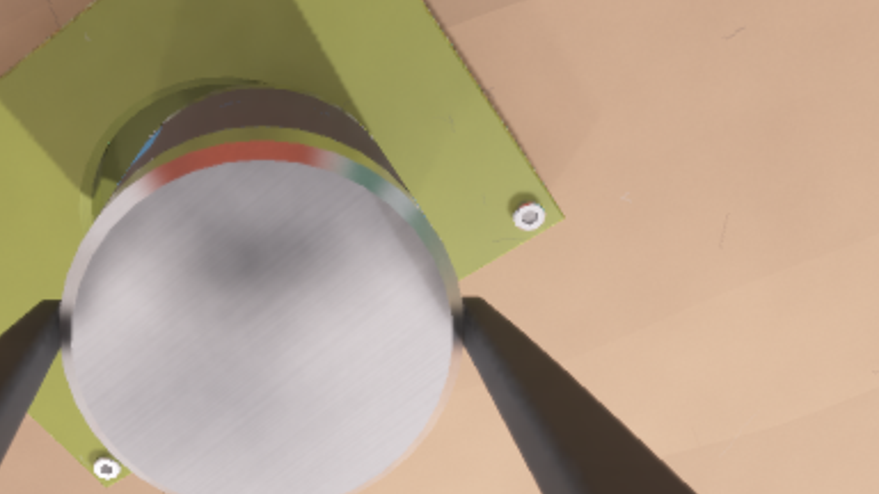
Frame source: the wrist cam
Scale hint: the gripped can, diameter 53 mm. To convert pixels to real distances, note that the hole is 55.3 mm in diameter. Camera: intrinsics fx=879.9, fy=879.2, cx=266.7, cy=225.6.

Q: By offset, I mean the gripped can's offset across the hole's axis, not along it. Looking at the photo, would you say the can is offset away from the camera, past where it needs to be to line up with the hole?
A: No
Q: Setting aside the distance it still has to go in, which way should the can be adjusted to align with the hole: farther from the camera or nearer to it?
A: Farther
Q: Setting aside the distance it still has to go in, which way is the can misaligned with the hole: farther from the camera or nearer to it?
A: Nearer
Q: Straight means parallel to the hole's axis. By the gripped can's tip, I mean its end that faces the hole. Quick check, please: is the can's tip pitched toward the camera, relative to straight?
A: No
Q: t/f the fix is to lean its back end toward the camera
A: false
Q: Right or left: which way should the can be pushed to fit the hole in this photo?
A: It should be pushed to the left.
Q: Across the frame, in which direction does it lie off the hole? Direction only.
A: right
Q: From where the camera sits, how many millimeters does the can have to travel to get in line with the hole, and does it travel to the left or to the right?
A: 6.7 mm, to the left
